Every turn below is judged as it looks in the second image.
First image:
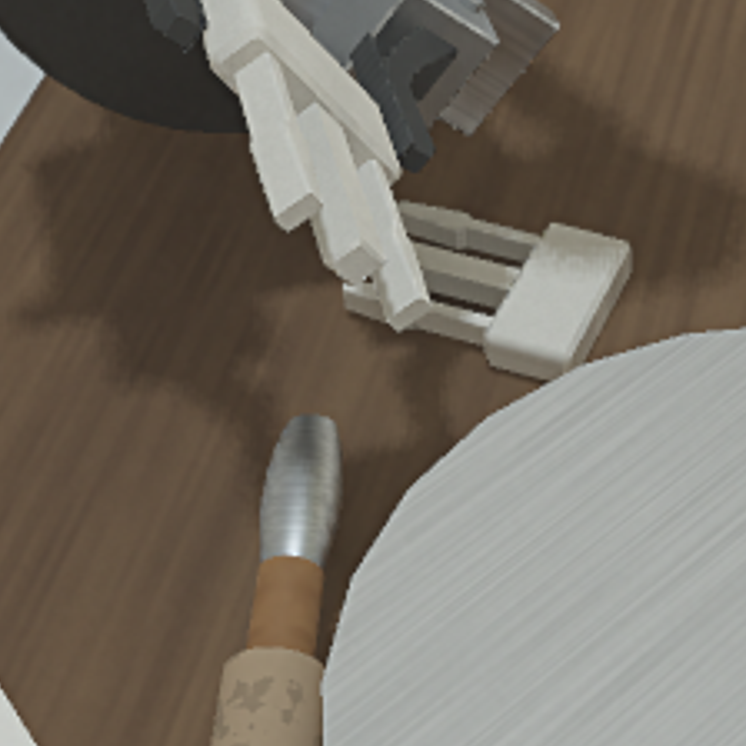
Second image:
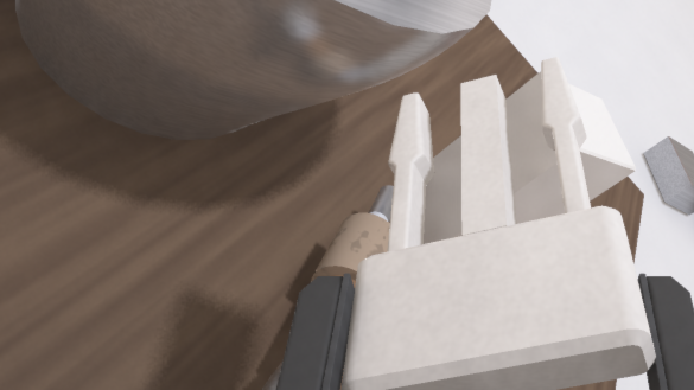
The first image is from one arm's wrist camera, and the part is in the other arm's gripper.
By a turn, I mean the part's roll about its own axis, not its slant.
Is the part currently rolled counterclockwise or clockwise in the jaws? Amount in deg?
16 degrees counterclockwise
